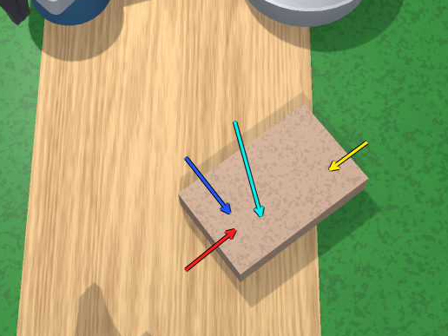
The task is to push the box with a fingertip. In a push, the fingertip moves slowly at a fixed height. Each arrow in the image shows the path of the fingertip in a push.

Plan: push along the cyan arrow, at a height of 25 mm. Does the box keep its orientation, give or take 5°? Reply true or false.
false
